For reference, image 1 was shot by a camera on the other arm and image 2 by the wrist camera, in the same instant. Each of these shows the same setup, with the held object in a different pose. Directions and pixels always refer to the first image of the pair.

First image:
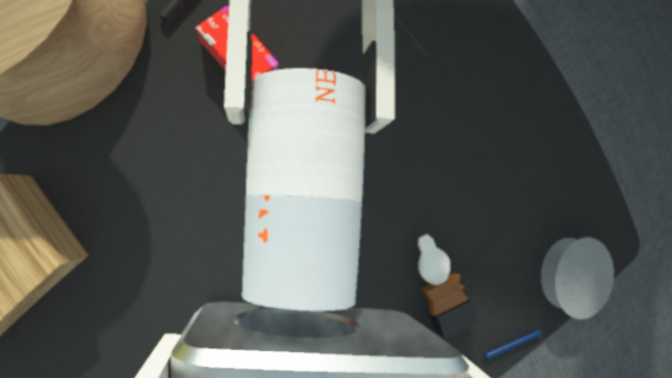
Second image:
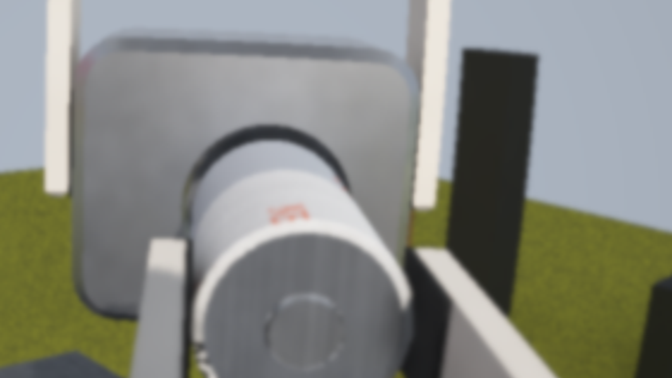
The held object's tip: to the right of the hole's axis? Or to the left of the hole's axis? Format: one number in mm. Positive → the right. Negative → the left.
0.0
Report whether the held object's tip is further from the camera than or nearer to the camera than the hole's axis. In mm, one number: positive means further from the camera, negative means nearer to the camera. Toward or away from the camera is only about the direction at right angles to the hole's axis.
0.0

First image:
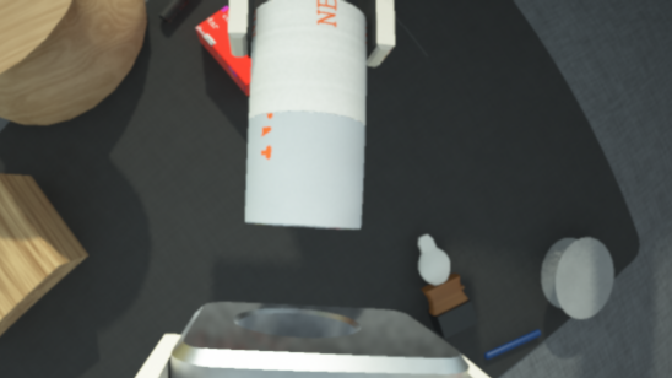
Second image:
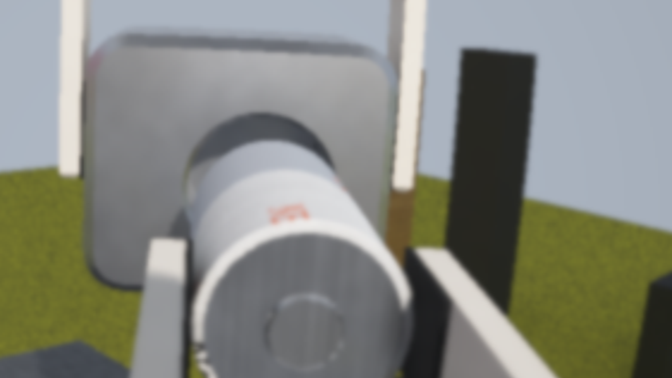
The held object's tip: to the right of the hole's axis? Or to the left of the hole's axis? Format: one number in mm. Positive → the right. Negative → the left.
0.0
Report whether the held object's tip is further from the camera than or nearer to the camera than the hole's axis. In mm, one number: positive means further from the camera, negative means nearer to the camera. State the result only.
-0.5

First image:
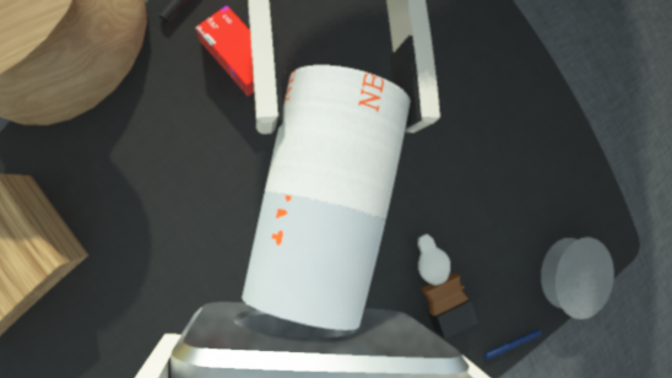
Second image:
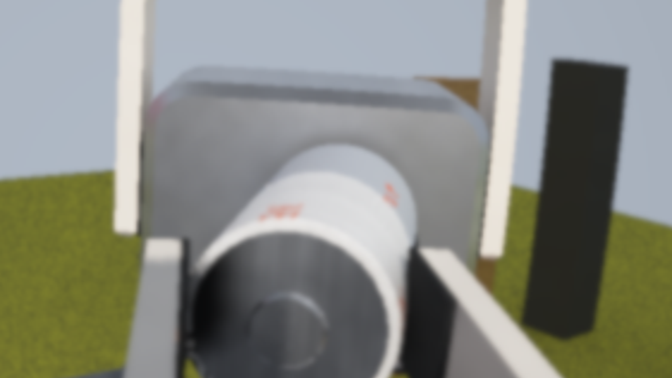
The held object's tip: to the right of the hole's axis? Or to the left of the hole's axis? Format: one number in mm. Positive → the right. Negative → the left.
0.7
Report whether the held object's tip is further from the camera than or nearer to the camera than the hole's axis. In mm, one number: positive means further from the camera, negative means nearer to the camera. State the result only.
-7.3

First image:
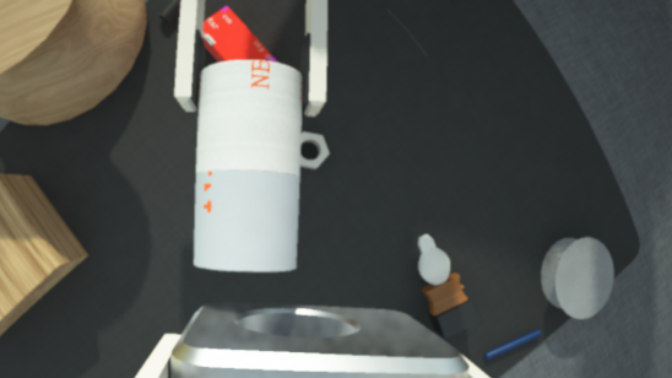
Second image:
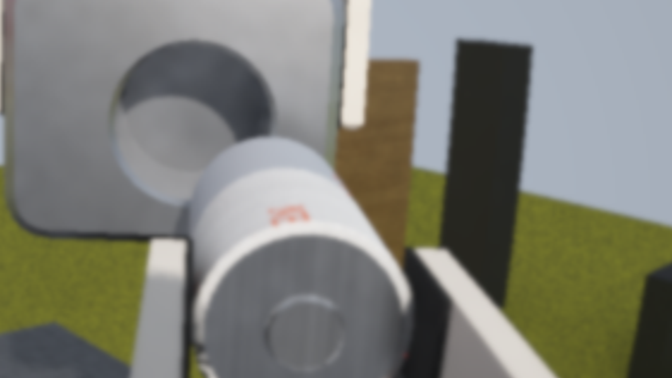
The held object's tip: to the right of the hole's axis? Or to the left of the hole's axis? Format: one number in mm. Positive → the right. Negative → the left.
-13.4
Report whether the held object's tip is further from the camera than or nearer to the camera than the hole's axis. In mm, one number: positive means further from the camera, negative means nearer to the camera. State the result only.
12.2

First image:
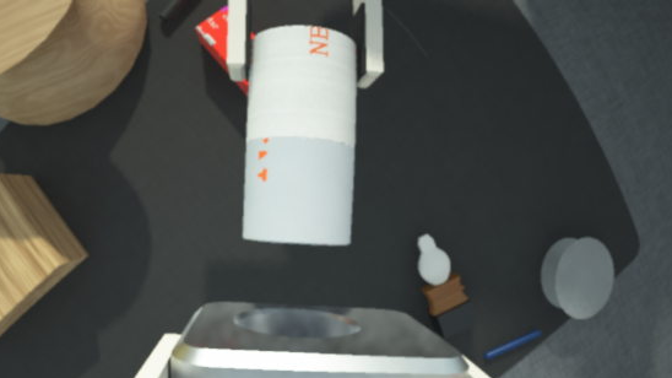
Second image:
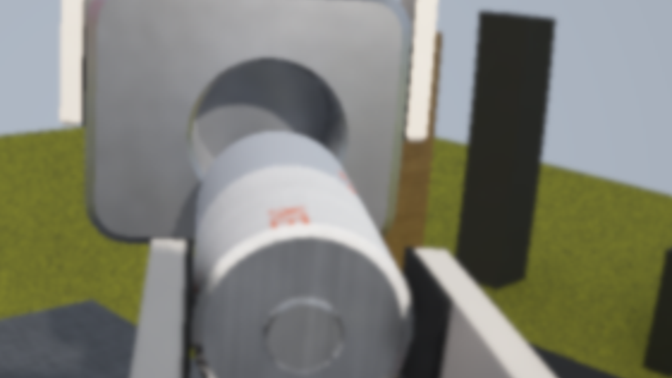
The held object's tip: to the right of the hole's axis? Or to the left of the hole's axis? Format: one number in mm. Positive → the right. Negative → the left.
-1.3
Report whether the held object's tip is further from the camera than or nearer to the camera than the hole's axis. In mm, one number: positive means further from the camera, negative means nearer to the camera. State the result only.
7.7

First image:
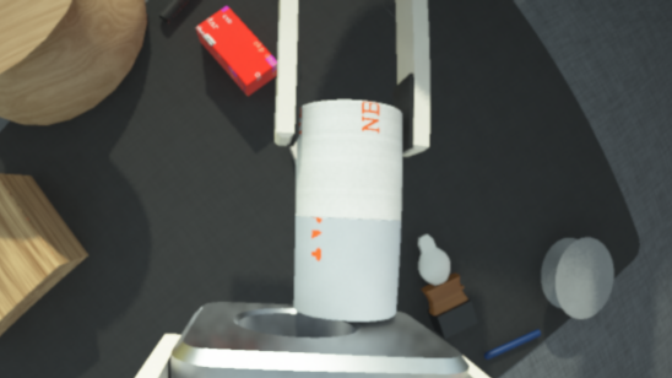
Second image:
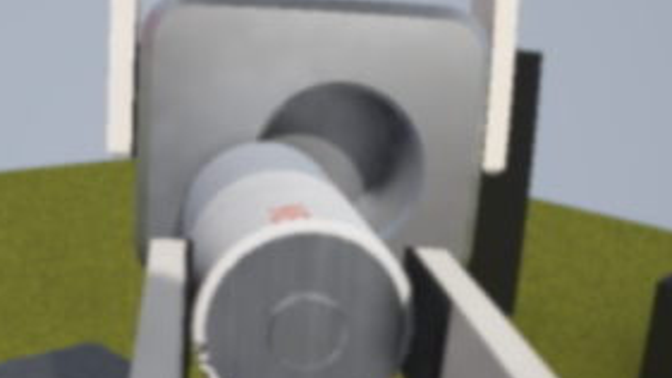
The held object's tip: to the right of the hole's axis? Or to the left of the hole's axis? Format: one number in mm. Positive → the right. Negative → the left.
11.3
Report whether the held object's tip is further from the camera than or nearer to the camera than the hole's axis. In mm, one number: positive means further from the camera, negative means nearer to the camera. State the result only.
10.3
